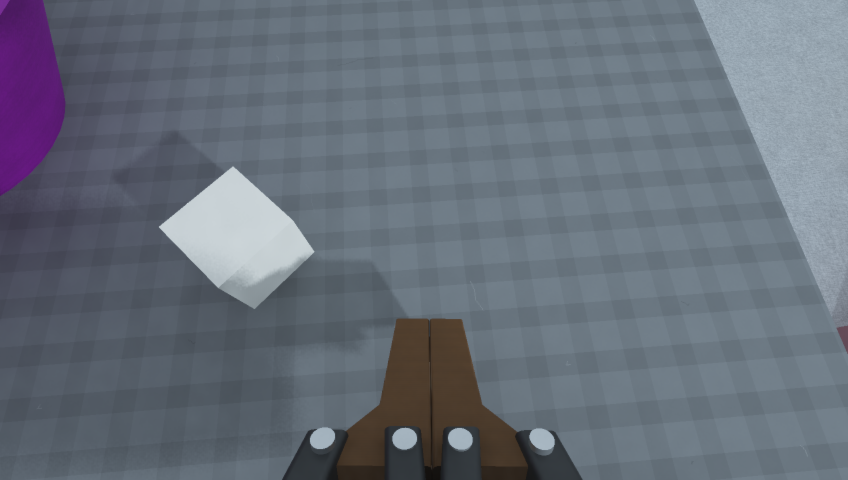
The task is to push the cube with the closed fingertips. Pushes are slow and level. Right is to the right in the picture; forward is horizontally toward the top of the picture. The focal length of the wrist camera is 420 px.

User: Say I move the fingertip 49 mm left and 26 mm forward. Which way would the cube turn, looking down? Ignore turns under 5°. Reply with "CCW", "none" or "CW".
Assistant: none
